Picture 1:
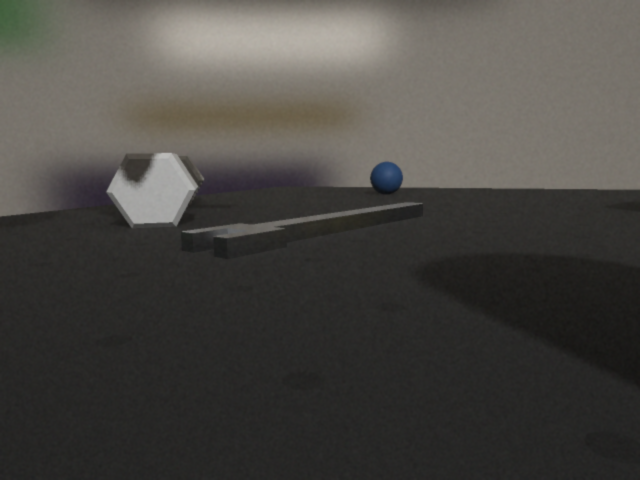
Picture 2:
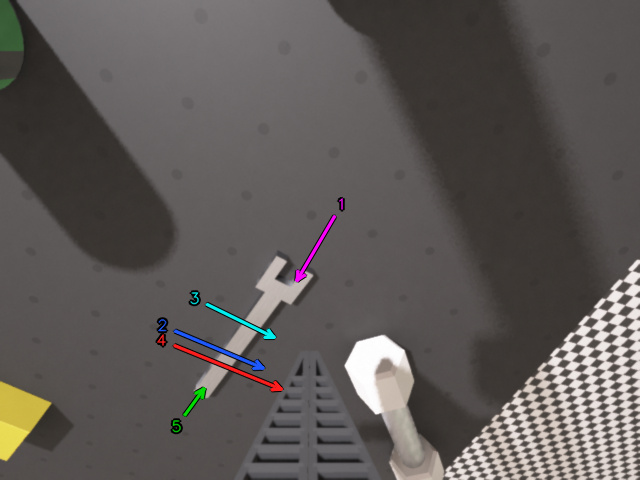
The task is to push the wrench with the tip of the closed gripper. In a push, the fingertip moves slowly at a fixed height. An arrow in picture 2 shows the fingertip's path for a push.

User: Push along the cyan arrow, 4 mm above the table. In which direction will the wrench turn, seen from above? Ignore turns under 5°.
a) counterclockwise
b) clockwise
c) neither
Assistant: b
